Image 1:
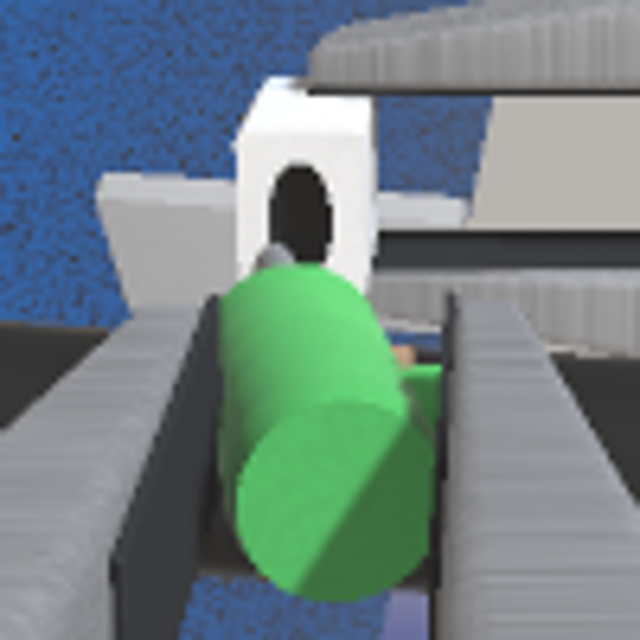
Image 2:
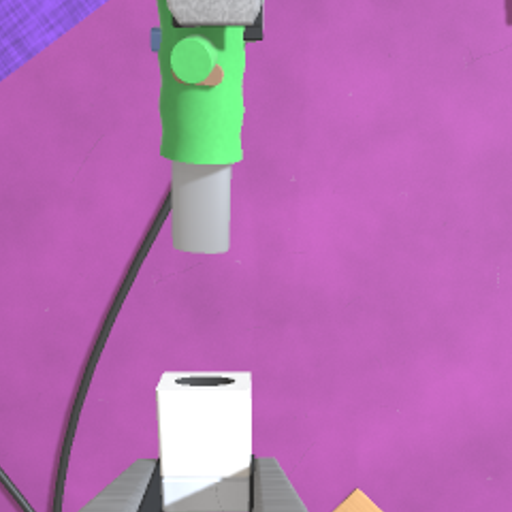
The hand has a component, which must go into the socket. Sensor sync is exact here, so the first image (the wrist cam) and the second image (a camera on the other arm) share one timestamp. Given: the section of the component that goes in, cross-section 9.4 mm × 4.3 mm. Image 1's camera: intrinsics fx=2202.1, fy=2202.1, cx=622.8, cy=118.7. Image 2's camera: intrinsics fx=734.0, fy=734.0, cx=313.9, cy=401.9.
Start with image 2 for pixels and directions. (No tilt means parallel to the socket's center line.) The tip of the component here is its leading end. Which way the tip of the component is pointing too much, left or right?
It points too much to the left.
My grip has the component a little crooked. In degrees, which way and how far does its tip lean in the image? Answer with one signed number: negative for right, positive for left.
2°
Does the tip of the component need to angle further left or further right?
Further right
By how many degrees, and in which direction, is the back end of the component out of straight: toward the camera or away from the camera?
10°, toward the camera
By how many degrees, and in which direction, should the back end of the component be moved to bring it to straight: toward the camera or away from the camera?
10°, away from the camera
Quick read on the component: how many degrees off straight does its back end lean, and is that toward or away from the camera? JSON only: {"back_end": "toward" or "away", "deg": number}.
{"back_end": "toward", "deg": 10}
